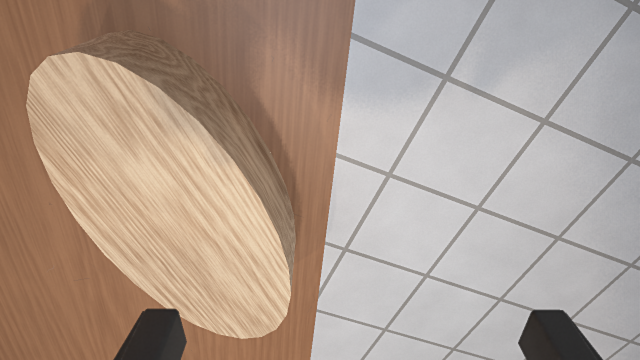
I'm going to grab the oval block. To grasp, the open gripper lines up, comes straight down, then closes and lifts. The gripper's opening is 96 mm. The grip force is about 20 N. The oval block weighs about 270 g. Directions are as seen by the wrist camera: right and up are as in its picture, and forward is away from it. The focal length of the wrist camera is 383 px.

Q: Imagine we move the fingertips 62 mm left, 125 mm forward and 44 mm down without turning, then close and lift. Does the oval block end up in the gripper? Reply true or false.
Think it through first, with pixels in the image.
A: Open fingertips: (155, 319) and (313, 320)
Their height above the table: 23 mm
Way in: clear.
Between the pads: nothing. They close 4 mm to the side of it.
Answer: false

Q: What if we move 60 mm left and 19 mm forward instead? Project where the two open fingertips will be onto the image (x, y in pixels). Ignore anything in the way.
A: (23, 304) and (313, 305)
